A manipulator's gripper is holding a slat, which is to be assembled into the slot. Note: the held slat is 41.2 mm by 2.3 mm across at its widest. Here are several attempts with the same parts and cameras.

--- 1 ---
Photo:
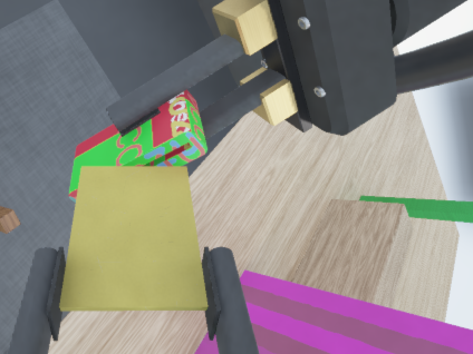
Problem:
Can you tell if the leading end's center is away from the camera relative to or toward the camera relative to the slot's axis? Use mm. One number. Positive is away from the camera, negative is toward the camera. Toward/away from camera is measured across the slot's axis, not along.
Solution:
-1

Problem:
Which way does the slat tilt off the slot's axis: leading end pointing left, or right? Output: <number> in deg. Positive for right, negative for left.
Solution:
0.8

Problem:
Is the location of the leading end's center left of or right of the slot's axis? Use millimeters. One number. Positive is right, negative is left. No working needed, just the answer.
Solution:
-4

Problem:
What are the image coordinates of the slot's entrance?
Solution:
(145, 167)

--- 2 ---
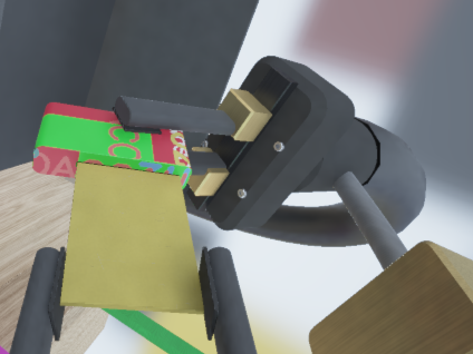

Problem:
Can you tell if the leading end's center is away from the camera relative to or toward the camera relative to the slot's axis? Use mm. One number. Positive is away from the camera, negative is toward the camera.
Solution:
0

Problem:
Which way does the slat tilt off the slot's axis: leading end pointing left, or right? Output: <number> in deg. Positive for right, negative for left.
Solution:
0.0

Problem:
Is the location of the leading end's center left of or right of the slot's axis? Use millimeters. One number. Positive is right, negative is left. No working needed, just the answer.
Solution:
0

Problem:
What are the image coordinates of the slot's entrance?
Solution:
(128, 171)
